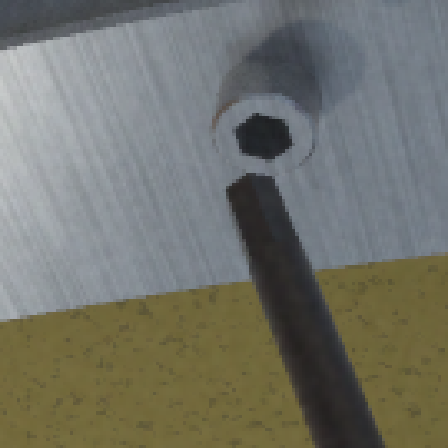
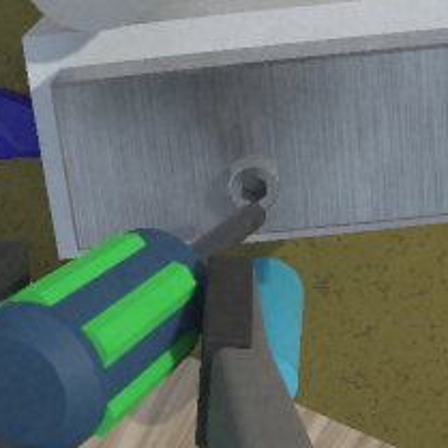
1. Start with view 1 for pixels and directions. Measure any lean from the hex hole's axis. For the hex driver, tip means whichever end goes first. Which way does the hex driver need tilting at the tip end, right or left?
Right
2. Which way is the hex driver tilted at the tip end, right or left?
Left
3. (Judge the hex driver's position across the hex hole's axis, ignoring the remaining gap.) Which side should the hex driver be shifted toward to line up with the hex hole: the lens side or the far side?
the far side
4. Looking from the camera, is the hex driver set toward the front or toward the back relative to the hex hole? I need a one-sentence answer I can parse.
It is set toward the front.
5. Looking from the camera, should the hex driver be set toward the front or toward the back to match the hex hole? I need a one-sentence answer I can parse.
It should be set toward the back.
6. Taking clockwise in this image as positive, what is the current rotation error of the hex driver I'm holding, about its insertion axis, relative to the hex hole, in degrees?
+10°
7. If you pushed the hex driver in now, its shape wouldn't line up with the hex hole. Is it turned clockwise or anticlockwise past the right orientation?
It's turned clockwise past it.
